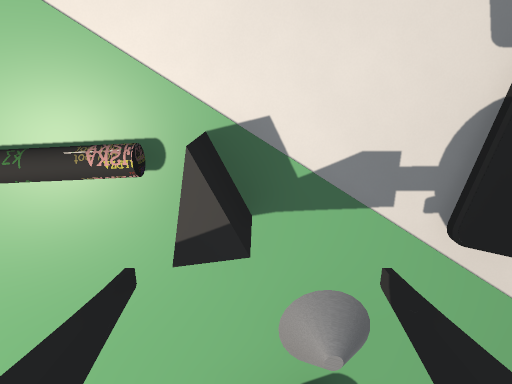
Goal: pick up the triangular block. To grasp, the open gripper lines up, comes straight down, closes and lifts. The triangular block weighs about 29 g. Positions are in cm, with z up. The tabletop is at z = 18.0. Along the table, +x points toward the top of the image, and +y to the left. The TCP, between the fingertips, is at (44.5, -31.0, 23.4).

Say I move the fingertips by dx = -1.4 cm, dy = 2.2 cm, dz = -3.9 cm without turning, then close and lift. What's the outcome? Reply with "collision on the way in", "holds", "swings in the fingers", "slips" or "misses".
misses

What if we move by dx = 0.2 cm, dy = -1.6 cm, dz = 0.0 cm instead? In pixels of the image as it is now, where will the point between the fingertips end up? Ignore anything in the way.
(301, 271)

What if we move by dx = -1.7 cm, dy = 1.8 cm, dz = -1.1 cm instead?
(214, 297)

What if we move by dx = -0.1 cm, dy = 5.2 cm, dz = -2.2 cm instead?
(138, 248)

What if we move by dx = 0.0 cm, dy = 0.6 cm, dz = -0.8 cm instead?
(243, 264)

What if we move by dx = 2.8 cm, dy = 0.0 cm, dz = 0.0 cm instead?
(258, 202)

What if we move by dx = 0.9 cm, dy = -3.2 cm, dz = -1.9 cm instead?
(335, 231)
